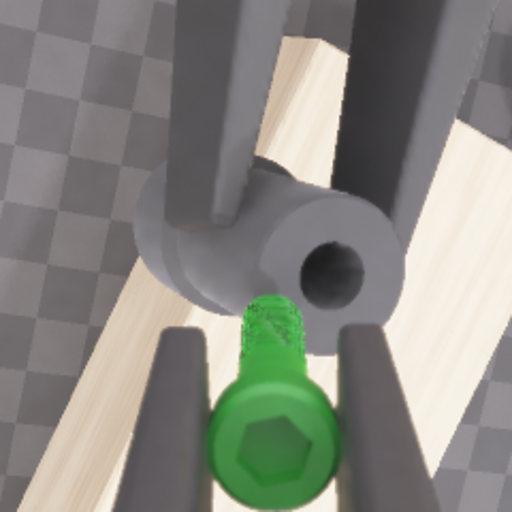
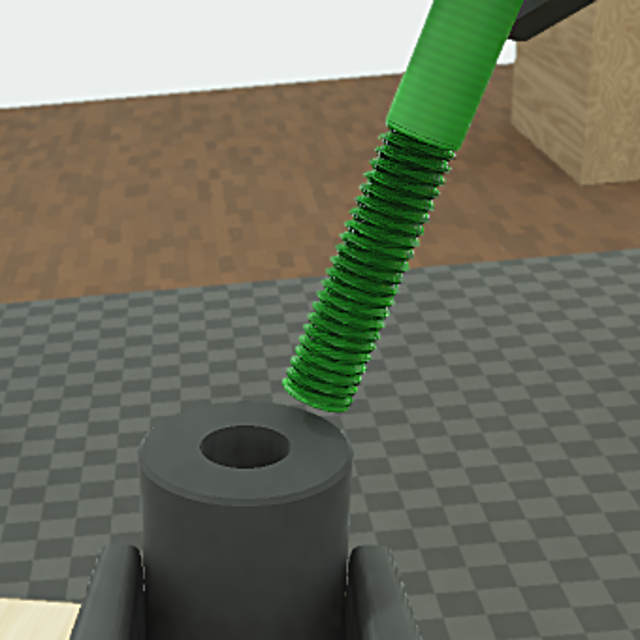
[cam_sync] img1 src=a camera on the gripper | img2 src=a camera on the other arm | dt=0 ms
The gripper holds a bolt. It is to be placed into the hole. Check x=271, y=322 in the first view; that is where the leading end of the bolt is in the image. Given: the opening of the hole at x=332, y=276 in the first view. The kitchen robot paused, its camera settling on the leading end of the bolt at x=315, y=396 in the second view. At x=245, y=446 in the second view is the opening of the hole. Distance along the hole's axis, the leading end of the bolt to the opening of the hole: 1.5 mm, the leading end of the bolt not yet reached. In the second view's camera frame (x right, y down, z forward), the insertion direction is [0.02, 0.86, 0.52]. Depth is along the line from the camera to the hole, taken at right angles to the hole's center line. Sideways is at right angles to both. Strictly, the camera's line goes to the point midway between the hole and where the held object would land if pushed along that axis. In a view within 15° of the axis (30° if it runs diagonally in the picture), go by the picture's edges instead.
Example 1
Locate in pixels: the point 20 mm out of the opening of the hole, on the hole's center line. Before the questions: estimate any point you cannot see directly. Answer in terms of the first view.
x=424, y=316
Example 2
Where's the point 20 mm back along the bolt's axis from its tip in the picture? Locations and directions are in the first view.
x=272, y=373
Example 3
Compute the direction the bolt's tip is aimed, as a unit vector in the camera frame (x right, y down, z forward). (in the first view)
[0.04, -0.19, 0.98]
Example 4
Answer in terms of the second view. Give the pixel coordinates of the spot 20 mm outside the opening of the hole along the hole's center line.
x=245, y=187
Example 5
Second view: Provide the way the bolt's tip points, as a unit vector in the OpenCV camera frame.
[-0.33, 0.85, 0.42]
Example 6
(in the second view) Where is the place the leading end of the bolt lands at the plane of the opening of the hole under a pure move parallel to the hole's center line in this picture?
x=314, y=413
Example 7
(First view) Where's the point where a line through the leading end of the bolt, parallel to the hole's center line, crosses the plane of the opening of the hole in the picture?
x=266, y=319
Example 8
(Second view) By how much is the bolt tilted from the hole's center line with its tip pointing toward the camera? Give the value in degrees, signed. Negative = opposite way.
6.3
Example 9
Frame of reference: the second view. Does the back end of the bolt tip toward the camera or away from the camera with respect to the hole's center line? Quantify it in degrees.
6.3 degrees away
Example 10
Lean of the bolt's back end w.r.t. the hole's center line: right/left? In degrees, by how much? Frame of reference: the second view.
19.6 degrees right
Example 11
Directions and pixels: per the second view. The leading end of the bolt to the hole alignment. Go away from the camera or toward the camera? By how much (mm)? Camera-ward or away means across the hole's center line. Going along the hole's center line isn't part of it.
5.9 mm toward
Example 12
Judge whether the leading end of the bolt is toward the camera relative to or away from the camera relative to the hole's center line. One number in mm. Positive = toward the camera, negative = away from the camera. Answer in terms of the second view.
-5.9
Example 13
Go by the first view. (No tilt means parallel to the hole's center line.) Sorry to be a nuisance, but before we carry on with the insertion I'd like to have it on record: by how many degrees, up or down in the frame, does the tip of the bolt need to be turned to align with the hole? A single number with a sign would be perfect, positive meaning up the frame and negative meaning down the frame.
-9.3°
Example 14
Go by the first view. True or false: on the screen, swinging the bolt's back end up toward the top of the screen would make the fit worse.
False
